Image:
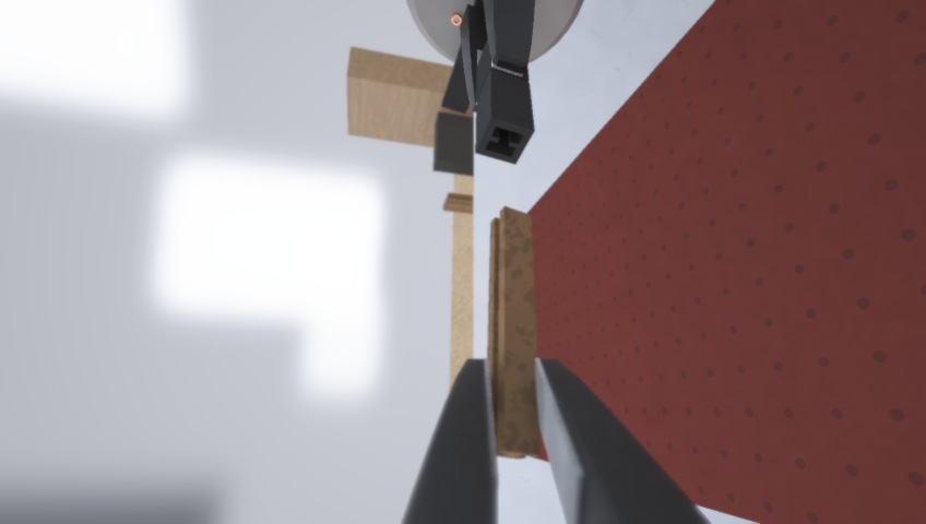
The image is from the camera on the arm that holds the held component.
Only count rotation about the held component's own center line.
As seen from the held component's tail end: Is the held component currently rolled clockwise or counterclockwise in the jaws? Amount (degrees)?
26 degrees clockwise
